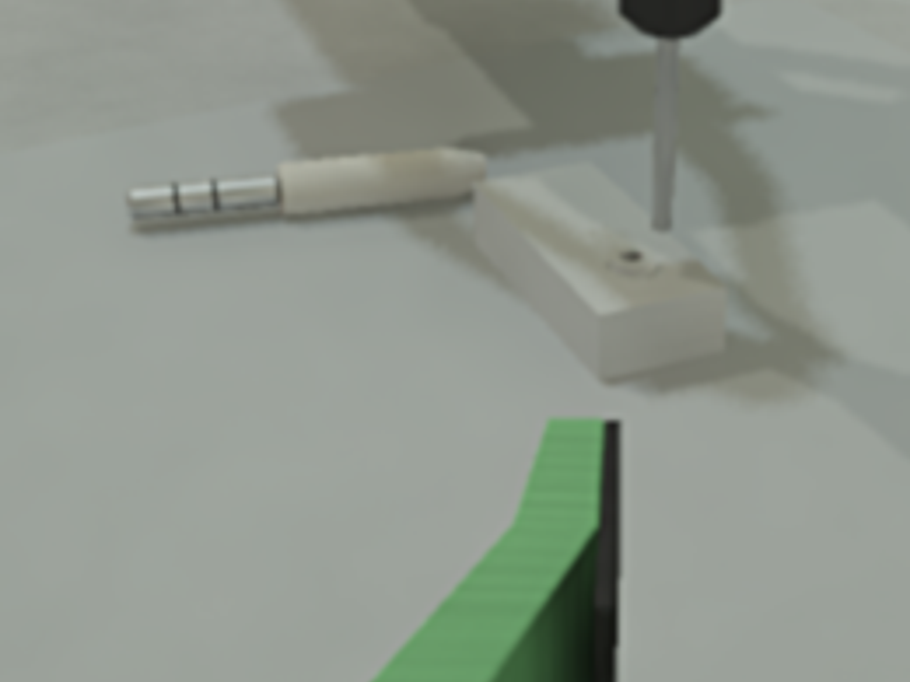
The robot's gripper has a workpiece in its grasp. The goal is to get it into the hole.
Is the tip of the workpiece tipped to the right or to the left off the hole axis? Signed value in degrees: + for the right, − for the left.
0.0
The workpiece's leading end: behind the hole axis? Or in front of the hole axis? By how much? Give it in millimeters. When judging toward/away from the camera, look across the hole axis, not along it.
0 mm
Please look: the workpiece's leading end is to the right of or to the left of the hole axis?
Right
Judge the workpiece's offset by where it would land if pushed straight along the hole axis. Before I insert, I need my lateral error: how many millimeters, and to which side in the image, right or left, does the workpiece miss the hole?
5 mm, right
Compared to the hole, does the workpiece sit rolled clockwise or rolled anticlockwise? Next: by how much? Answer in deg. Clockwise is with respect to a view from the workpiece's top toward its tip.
Hard to tell from this view: probably between 17.0° clockwise and 57.0° anticlockwise. I'd look again from closer, or from another side.
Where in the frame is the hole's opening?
(631,255)
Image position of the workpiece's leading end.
(661,228)
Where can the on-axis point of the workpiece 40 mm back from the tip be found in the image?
(669,16)
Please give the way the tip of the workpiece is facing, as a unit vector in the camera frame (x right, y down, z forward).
[-0.02, 0.89, 0.45]
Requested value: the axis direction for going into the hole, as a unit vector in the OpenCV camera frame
[-0.02, 0.89, 0.45]
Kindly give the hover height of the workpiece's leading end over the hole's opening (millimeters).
5 mm
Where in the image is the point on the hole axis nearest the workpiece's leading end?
(632,228)
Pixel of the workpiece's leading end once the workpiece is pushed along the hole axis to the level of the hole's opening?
(660,255)
